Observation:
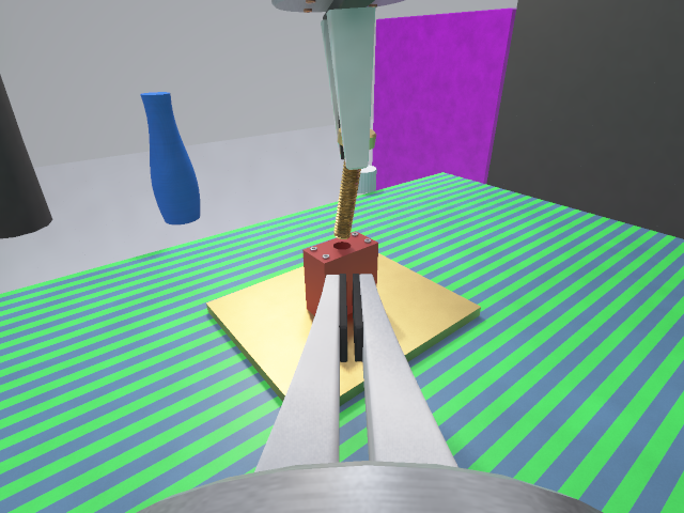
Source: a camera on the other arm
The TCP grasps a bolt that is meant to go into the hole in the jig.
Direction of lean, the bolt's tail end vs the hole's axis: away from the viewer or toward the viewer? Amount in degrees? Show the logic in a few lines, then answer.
If it were straight, the bolt would be seen about 65° from end-on
It's seen about 60° from end-on
Its tail end leans 65 - 60 = 5° toward the viewer, so its bottom points away from the viewer
Answer: toward, 5 degrees

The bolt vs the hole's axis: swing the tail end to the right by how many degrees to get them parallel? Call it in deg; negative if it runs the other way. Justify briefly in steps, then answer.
Bottom at (341, 235)
30 mm back along its center line: (347, 195)
If it were straight, that would be at (341, 194)
The difference has a component of 6.4 px to the right
At about 1.53 px/mm, that's 6.4 / 1.53 = 4.2 mm
Its tail end leans asin(4.2 / 30) = 8° that way, so its bottom points to the left
Answer: -8
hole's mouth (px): (342, 245)
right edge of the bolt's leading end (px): (350, 236)
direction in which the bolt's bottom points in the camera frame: [-0.13, 0.83, 0.54]
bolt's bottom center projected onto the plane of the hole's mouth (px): (341, 245)
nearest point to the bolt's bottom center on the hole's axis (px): (341, 235)
